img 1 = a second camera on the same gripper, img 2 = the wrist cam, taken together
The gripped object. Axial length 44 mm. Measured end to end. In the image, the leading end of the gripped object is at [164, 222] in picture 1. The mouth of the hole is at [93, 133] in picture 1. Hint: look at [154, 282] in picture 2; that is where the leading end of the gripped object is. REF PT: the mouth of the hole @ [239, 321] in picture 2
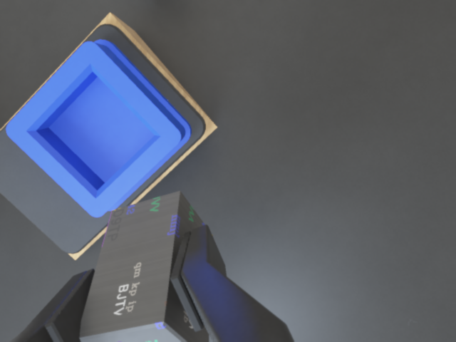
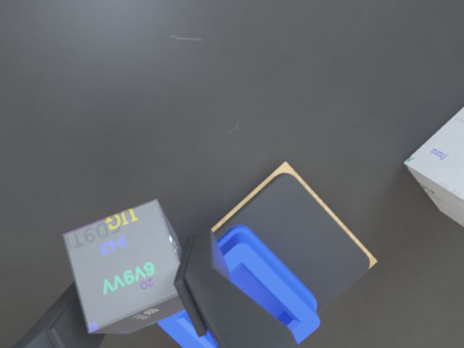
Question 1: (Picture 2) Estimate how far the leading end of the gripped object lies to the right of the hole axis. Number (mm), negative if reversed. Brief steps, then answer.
Leading end at [154, 282], hole at [239, 321]
Gap along the axis ≈ 22.1 mm
Pushed straight in, it lands at [163, 258]
Its miss has a component of 81.8 px to the left
Scale that way ≈ 2.43 px/mm
Offset = 81.8 / 2.43 = 33.7 mm
Answer: -33.7
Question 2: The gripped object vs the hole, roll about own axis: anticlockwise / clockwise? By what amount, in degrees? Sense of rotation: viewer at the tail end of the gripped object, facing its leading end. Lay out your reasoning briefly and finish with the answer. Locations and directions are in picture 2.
Across its leading end, its midline runs from [120, 296] to [186, 269]
Matched to the hole, that would run from [126, 307] to [180, 258]
So it's rolled about 21° clockwise
Answer: clockwise, 21 degrees
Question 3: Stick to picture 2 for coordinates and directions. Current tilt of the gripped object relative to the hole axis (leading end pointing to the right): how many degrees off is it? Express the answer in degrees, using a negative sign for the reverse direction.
4
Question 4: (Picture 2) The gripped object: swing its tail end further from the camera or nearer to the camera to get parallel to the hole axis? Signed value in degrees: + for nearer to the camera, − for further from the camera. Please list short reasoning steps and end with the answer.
Leading end at [154, 282]
30 mm back along its center line: [136, 269]
If it were straight, that would be at [137, 329]
The difference has a component of 51.5 px nearer to the camera
At about 3.3 px/mm, that's 51.5 / 3.3 = 15.6 mm
Its tail end leans asin(15.6 / 30) = 31° that way, so its leading end points further from the camera
Answer: -31
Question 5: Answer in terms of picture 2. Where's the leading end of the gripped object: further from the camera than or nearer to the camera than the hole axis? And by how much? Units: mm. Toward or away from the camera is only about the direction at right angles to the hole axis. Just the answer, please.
nearer, 24.5 mm
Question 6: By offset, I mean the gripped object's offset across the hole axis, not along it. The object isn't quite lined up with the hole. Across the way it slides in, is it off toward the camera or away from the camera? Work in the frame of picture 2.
toward
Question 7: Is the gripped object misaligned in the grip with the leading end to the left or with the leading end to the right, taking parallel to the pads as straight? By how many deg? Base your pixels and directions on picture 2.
left, 12 degrees
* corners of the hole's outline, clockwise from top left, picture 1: [90, 71], [153, 135], [95, 191], [33, 131]
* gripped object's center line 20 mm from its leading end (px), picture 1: [156, 272]
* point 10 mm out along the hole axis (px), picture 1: [83, 137]
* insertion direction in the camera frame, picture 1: [0.03, -0.22, 0.98]
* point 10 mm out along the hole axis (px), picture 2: [240, 334]
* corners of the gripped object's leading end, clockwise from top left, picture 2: [111, 263], [175, 237], [199, 302], [131, 331]
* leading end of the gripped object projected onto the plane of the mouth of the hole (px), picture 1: [174, 203]
